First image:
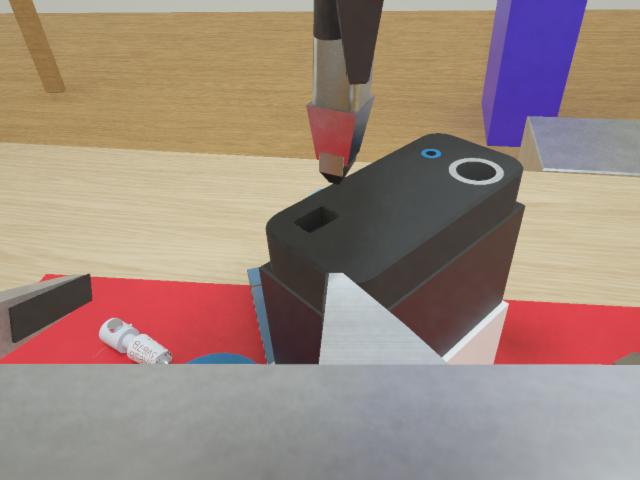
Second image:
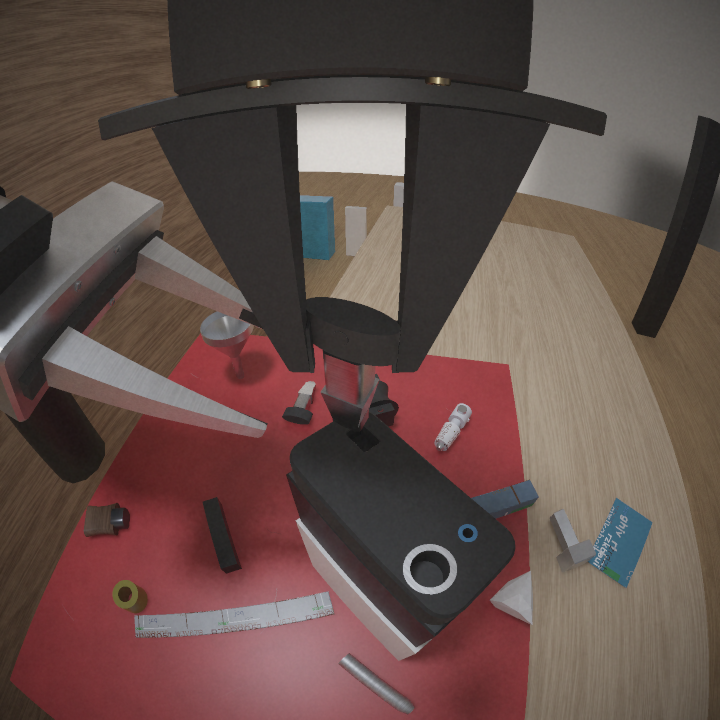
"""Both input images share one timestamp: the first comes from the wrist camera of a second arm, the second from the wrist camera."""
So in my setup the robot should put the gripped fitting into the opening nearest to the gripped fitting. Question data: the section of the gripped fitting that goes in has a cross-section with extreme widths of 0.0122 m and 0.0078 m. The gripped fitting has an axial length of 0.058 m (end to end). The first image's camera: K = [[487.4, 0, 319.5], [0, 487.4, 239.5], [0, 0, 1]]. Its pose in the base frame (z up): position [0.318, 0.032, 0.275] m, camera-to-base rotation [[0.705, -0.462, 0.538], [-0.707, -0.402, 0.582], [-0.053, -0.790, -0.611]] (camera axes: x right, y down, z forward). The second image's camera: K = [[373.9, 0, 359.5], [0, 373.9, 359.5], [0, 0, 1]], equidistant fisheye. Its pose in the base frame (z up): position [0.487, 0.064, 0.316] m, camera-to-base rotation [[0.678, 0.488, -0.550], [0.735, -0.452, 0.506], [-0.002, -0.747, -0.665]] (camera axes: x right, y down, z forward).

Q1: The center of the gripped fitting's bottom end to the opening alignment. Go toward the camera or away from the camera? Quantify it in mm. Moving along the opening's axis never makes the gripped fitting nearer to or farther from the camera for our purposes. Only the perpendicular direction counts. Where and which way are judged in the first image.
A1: Away, 4.9 mm

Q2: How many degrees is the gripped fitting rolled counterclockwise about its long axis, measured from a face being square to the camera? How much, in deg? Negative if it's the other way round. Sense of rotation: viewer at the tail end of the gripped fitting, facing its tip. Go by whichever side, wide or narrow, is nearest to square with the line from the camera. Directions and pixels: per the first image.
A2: -20

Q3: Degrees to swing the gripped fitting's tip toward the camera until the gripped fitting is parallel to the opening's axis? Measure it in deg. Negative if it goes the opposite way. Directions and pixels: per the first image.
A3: -1

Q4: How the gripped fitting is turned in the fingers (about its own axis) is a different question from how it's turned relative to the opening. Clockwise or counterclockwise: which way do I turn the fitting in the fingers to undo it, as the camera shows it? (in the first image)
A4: counterclockwise

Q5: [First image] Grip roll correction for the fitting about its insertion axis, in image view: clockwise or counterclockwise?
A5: counterclockwise

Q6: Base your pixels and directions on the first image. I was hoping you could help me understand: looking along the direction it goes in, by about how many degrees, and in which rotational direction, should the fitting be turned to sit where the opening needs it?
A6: 25° clockwise

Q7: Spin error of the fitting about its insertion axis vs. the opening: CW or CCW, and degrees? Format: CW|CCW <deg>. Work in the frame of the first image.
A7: CCW 25
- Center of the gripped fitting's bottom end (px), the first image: (336, 179)
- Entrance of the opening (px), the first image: (315, 218)
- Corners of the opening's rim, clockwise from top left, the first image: (291, 221), (321, 205), (339, 215), (309, 232)
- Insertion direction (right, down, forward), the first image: [0.05, 0.79, 0.61]
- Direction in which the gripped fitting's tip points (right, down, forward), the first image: [-0.03, 0.80, 0.59]
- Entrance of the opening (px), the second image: (362, 437)
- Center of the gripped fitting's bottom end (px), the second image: (350, 425)
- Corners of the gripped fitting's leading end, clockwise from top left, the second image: (346, 420), (358, 425), (354, 431), (342, 426)
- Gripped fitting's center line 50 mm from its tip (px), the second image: (350, 336)
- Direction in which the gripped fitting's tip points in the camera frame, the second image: [-0.02, 0.69, 0.72]
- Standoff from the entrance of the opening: 17.9 mm
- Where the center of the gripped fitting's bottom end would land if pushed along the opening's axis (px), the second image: (351, 450)
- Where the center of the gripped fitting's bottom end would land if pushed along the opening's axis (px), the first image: (338, 225)

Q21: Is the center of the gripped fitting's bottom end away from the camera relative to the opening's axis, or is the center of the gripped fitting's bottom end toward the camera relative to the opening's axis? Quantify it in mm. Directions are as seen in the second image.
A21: Toward, 7.5 mm
